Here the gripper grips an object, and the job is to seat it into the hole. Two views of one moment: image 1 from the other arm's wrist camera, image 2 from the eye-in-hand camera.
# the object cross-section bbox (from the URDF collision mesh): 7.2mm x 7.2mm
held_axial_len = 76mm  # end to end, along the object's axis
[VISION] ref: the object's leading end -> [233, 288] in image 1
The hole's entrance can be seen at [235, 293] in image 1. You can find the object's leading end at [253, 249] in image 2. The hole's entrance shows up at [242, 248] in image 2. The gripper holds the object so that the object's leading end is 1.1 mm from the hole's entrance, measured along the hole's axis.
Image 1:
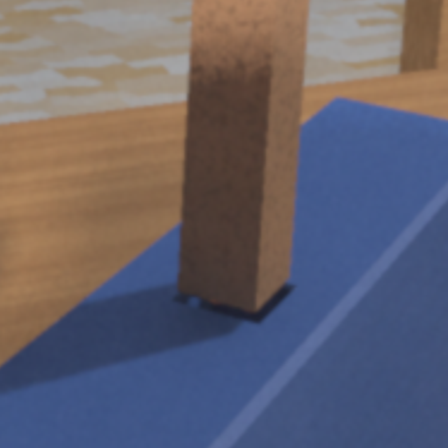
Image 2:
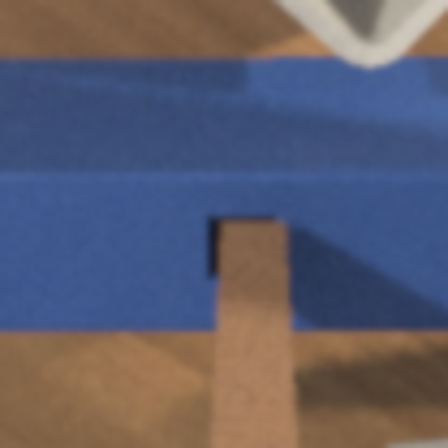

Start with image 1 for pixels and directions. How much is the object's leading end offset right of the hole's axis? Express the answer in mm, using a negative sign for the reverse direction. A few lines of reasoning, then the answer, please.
Tip at [233, 288], hole at [235, 293]
Gap along the axis ≈ 1.1 mm
Pushed straight in, it lands at [232, 299]
Its miss has a component of 1.7 px left
Scale that way ≈ 11.65 px/mm
Offset = 1.7 / 11.65 = 0.1 mm
Answer: -0.1
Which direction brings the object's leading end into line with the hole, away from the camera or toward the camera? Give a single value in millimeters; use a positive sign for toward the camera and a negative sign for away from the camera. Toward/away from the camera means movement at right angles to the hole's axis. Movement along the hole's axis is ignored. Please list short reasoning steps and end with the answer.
Image 1: tip at [233, 288], hole at [235, 293]
Image 2: tip at [253, 249], hole at [242, 248]
Let g be the gap along the axis, d the offset away from image 1's camera, and s the offset to the right in image 1
s ≈ -0.1 mm
In image 1 it looks 0.4 mm out along the axis: 0.89 g + 0.45 d = 0.4
In image 2 it looks 1.2 mm across the axis (right is positive): -0.91 d - 0.41 s = 1.2
Solving: g = 1.1 mm, d = -1.3 mm
Answer: -1.3
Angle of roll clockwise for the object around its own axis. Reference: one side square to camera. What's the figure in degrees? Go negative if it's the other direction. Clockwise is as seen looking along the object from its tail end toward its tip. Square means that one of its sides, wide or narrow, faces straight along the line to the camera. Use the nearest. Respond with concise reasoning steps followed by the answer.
Across its tip, its midline runs from [199, 279] to [268, 297]
Square to the camera, that would run from [196, 285] to [271, 291]
So it's rolled about 23° clockwise
Answer: +23
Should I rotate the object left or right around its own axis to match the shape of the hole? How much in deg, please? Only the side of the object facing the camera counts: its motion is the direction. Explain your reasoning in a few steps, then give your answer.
Across its tip, its midline runs from [199, 279] to [268, 297]
Matched to the hole, that would run from [199, 279] to [268, 297]
So it's rolled about 0°
Answer: 0 degrees
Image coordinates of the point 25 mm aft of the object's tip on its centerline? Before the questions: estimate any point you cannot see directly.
[251, 8]
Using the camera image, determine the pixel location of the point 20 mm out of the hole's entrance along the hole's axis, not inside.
[248, 73]
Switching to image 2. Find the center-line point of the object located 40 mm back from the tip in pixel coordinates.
[254, 432]
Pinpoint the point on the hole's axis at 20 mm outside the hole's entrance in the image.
[241, 328]
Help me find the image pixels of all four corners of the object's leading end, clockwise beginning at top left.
[225, 223], [281, 223], [281, 274], [226, 274]
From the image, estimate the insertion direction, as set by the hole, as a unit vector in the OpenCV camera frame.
[0.02, -0.40, 0.92]
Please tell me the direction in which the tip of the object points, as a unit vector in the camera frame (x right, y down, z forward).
[0.02, -0.40, 0.92]
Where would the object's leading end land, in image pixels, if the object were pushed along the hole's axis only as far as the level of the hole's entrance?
[253, 245]
